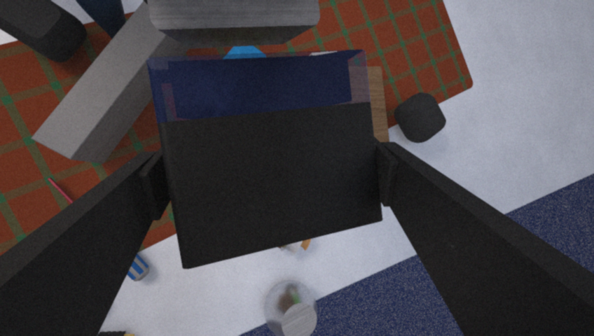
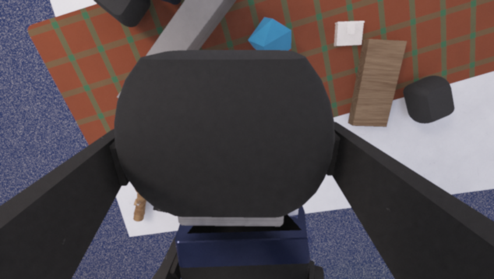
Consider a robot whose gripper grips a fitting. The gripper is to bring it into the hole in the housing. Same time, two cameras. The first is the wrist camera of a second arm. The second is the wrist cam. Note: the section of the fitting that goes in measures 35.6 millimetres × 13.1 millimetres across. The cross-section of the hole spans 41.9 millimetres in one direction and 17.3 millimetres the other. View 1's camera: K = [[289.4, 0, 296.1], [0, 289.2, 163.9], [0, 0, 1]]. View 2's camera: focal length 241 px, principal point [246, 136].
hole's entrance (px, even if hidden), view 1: [258, 67]
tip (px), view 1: [240, 37]
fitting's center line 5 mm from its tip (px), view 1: [237, 15]
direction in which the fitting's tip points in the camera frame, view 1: [0.13, 0.99, 0.10]
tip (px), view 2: [232, 213]
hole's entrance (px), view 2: [244, 215]
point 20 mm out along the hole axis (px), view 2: [243, 172]
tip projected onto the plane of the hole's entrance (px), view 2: [232, 225]
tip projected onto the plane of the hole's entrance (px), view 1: [243, 62]
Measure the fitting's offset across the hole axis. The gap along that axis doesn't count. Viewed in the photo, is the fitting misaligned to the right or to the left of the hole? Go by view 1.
Left
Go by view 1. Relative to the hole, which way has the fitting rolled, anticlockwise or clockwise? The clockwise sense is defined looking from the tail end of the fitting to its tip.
clockwise
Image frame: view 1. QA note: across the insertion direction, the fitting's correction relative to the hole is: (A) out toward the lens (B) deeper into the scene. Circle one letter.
B
